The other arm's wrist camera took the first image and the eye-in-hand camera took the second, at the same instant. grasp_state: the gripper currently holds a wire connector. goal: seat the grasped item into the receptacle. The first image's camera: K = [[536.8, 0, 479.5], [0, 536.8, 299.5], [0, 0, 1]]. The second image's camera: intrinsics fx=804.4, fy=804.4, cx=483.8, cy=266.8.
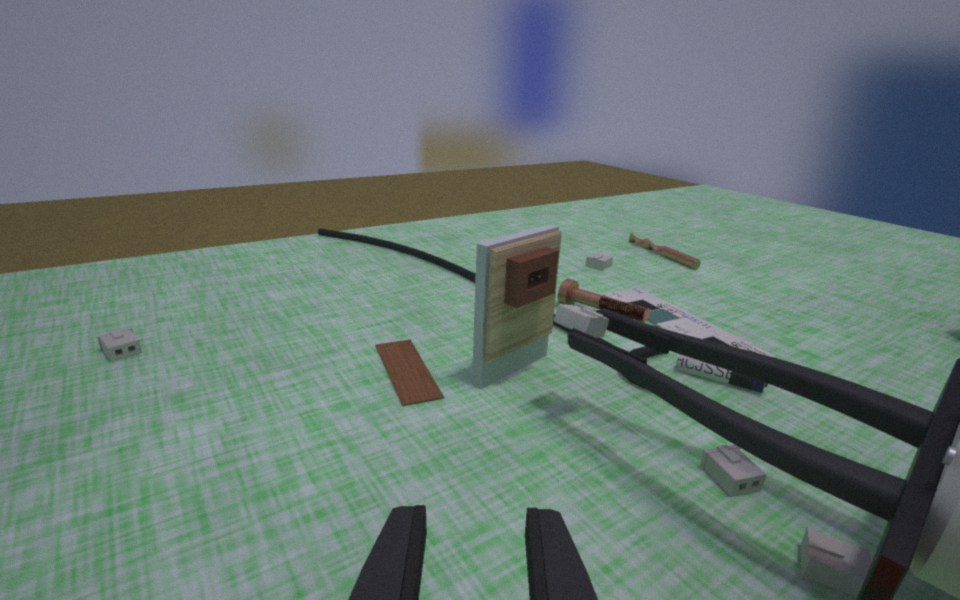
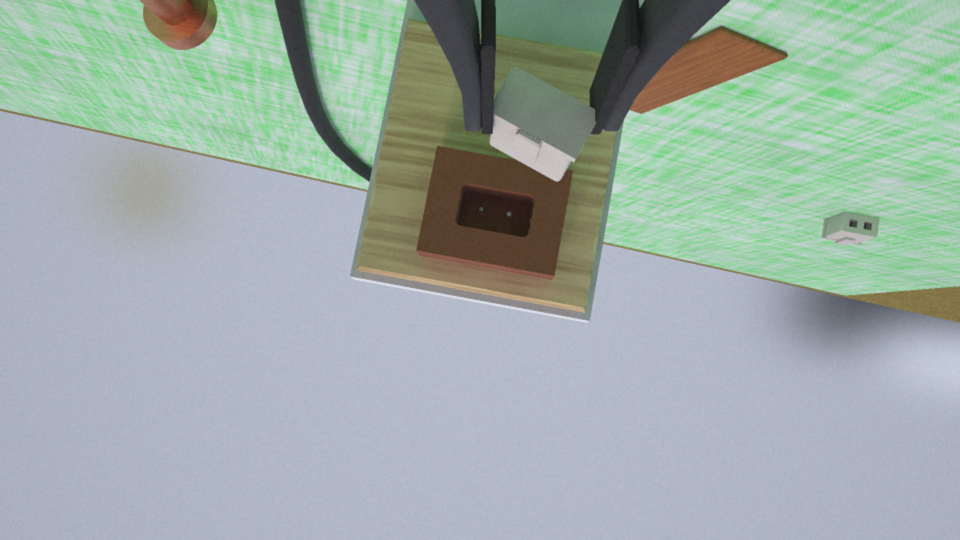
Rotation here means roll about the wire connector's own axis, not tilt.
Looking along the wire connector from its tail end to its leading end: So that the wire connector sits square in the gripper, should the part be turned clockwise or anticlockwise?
Anticlockwise
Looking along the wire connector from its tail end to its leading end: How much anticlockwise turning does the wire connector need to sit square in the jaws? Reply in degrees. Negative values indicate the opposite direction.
29.4
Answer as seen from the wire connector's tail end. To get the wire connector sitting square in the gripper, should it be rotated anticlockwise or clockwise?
Anticlockwise
